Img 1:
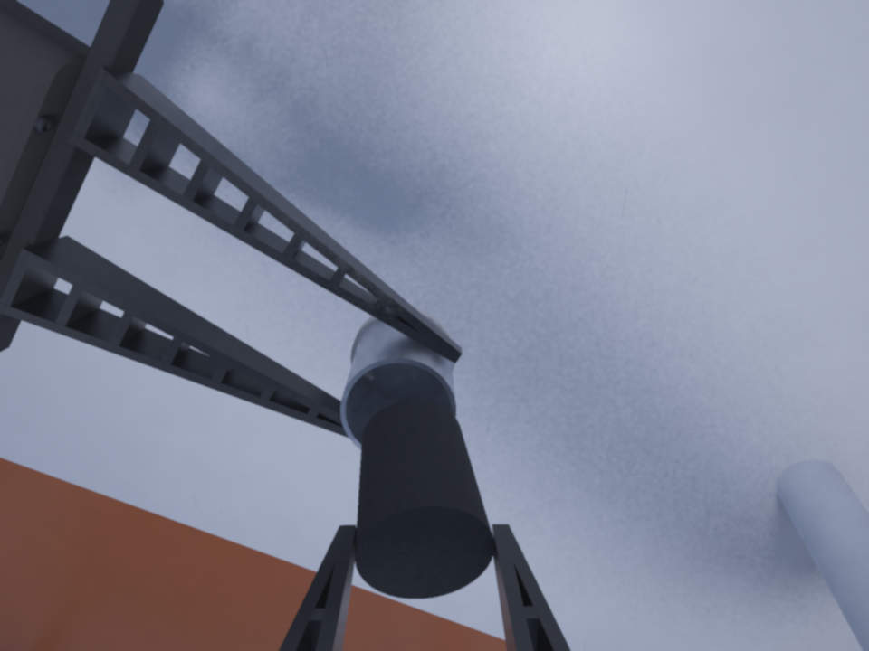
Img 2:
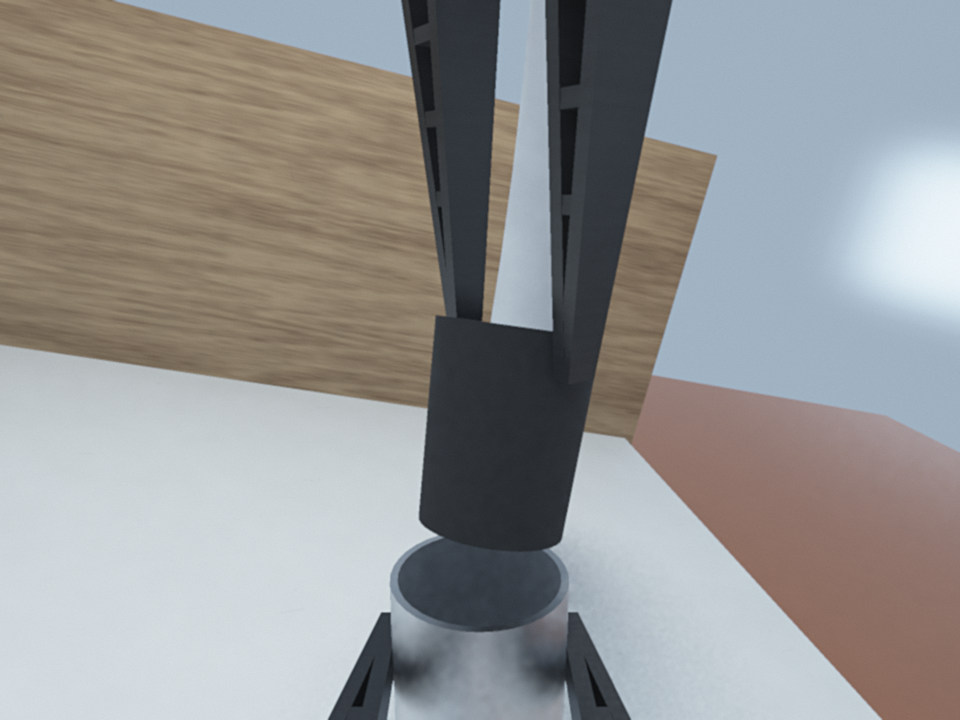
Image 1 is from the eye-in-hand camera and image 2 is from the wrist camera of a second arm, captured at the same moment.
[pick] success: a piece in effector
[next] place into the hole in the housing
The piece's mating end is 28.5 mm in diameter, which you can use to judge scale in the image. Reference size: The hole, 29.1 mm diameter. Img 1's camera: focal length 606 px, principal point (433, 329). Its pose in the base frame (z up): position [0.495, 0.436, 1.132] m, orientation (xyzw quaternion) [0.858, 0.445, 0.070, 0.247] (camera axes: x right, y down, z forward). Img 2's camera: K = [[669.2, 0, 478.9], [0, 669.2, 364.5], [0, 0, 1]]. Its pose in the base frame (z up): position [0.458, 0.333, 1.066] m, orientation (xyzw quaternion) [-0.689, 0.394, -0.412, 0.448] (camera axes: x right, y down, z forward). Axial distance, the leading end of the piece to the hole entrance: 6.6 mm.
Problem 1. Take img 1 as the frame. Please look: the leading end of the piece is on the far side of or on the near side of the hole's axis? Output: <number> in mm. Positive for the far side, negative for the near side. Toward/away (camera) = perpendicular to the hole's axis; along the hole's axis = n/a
5
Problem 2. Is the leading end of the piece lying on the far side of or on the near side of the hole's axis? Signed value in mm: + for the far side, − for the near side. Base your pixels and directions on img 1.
5
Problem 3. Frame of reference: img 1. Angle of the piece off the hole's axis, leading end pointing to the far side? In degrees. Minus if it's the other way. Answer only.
-12
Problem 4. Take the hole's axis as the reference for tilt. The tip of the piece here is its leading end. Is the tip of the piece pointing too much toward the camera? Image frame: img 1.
Yes
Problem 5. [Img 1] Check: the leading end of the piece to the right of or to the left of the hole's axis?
Right
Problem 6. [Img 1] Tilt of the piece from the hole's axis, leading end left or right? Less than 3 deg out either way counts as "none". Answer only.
Left
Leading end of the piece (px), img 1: (412, 439)
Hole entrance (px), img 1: (398, 412)
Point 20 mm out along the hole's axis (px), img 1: (395, 449)
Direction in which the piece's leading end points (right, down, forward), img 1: [-0.11, -0.52, 0.85]
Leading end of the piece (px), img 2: (490, 524)
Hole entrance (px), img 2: (479, 574)
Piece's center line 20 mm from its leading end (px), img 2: (505, 418)
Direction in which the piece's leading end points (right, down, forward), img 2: [-0.14, 0.99, 0.07]
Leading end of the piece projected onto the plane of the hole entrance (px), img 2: (490, 556)
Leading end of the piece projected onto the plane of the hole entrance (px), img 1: (412, 427)
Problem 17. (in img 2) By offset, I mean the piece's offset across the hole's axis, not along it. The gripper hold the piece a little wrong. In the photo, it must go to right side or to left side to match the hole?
Left side
